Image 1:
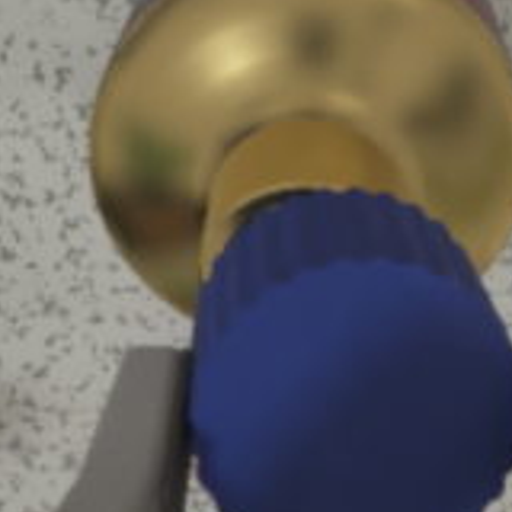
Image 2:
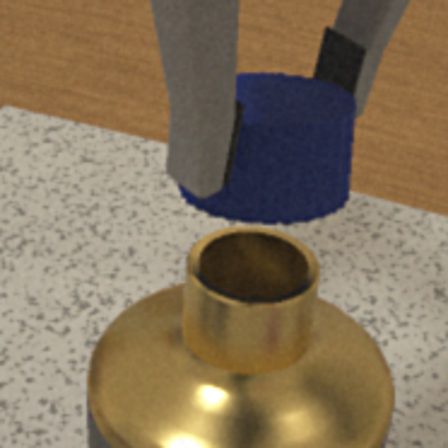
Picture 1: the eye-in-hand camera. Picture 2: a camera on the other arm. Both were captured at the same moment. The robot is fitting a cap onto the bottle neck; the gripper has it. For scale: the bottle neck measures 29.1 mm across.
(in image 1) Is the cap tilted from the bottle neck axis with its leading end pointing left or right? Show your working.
Leading end at (340, 327)
20 mm back along its center line: (360, 416)
If it were straight, that would be at (341, 443)
The difference has a component of 18.8 px right
At about 9.41 px/mm, that's 18.8 / 9.41 = 2.0 mm
Its tail end leans asin(2.0 / 20) = 6° that way, so its leading end points left
So: Left
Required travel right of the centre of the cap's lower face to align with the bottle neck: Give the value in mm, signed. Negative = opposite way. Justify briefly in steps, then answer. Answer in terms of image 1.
Leading end at (340, 327), bottle neck at (304, 279)
Gap along the axis ≈ 15.0 mm
Pushed straight on, it lands at (339, 258)
Its miss has a component of 34.8 px right
Scale that way ≈ 7.39 px/mm
Offset = 34.8 / 7.39 = 4.7 mm
So: -4.7
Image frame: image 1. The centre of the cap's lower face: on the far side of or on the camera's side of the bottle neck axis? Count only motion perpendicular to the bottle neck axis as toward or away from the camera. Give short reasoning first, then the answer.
Image 1: leading end at (340, 327), bottle neck at (304, 279)
Image 2: leading end at (264, 190), bottle neck at (254, 263)
Let g be the gap along the axis, d the offset away from image 1's camera, and s the offset to the right in image 1
s ≈ 4.7 mm
In image 1 it looks 5.5 mm out along the axis: 0.56 g + 0.83 d - 0.02 s = 5.5
In image 2 it looks 15.5 mm out along the axis: 0.8 g - 0.38 d + 0.45 s = 15.5
Solving: g = 15.1 mm, d = -3.4 mm
So: Camera's side
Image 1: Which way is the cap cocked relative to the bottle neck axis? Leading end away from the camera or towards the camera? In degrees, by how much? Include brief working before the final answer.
If it were straight, the cap would be seen about 36° from end-on
It's seen about 27° from end-on
Its tail end leans 36 - 27 = 9° towards the camera, so its leading end points away from the camera
So: Away, 9°
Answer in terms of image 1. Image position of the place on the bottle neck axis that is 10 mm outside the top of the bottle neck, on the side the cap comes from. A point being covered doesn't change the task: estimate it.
(302, 324)
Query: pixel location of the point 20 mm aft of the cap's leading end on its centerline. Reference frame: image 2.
(268, 100)
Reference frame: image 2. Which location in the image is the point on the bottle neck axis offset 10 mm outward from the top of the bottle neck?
(258, 225)
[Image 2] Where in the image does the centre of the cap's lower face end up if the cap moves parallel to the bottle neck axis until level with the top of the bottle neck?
(258, 248)
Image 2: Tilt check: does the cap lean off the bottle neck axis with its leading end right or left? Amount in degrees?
Right, 3°
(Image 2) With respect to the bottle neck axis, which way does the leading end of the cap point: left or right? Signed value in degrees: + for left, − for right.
-3
